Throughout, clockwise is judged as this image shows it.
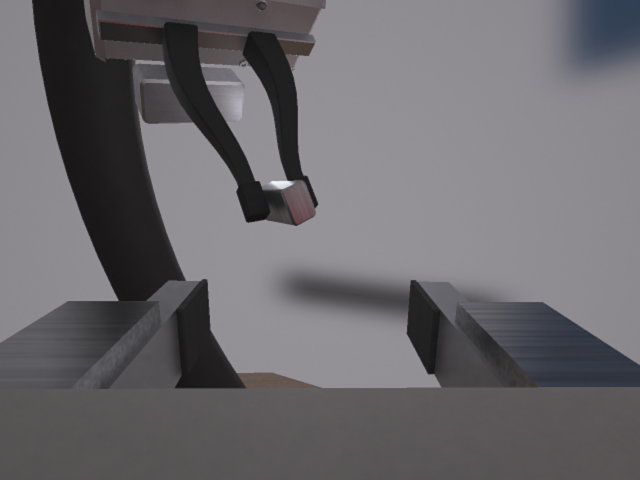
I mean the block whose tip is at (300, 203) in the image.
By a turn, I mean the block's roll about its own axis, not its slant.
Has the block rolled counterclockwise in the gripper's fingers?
yes

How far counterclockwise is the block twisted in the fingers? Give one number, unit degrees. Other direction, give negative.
17

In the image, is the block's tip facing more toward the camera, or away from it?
toward
